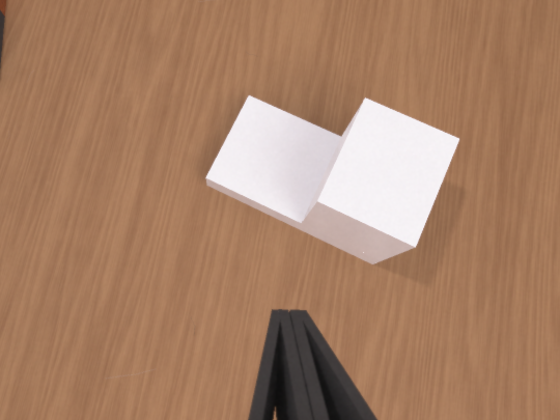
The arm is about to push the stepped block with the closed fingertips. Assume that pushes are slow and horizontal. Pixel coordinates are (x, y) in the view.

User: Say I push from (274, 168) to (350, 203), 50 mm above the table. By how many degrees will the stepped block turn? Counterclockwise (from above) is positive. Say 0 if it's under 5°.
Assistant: 31
